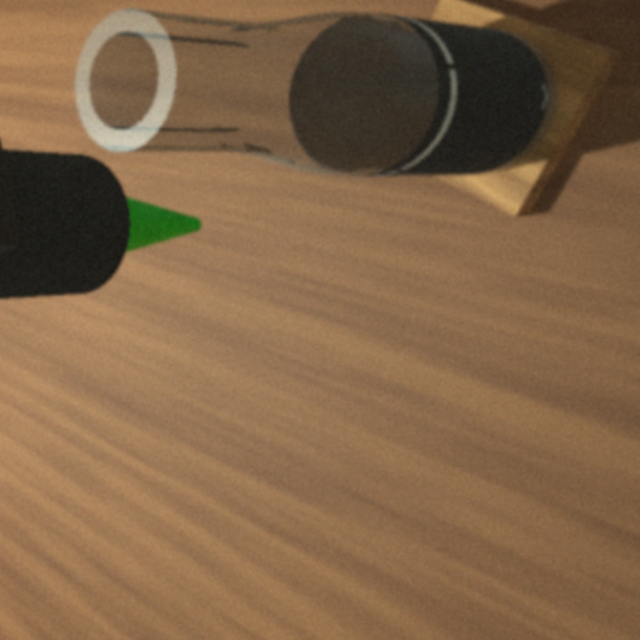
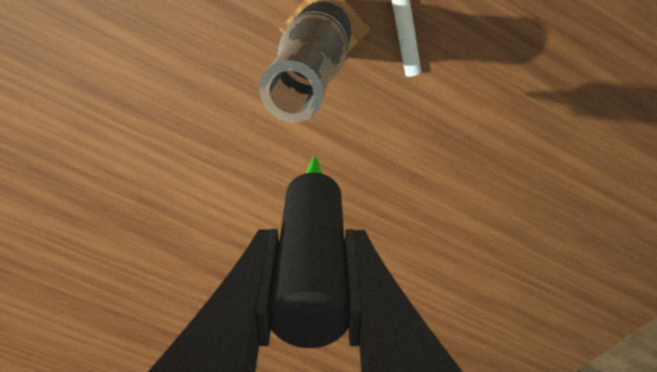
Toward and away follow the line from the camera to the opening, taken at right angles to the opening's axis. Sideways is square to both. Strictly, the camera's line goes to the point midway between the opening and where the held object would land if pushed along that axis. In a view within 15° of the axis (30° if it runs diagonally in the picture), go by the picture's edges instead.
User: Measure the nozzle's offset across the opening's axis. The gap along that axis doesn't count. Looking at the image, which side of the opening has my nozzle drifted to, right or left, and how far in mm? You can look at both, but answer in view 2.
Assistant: Right, 16 mm
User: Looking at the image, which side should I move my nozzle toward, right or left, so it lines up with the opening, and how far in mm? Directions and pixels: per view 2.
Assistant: Left, 16 mm
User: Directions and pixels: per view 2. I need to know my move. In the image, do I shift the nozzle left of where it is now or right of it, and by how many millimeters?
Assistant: Left of it, 16 mm
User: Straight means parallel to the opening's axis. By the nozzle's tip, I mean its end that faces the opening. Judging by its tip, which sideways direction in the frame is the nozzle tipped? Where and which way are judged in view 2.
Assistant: Left
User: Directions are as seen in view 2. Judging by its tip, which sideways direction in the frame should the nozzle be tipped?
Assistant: Right
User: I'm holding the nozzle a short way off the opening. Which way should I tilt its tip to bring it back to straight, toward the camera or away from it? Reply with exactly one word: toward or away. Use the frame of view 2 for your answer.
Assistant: toward
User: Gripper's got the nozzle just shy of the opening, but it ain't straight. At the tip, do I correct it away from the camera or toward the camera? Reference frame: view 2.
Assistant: Toward
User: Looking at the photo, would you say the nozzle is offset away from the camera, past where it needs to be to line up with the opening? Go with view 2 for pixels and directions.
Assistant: Yes
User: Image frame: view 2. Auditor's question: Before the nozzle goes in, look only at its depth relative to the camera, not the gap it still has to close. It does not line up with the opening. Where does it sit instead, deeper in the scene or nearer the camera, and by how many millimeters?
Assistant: Deeper in the scene, 21 mm
